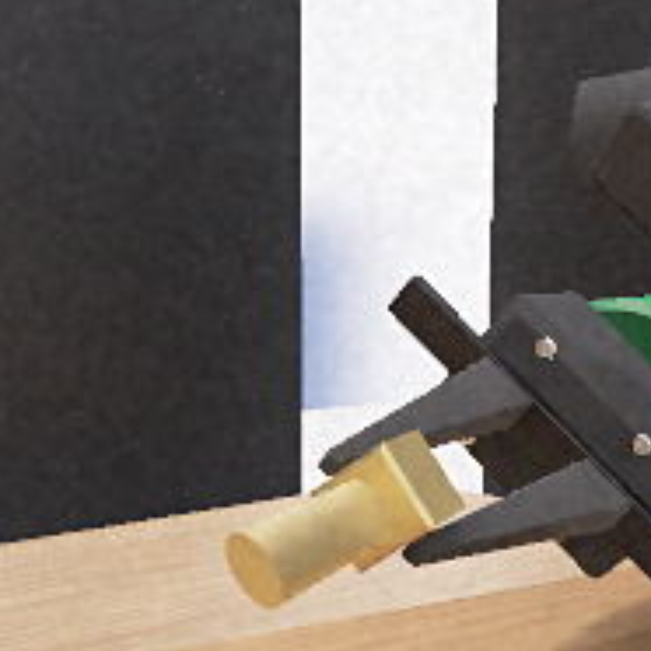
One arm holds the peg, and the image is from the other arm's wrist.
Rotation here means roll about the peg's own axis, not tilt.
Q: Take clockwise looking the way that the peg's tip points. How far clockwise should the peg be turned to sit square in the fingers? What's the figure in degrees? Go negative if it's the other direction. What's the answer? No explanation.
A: 14

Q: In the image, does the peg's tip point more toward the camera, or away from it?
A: Toward
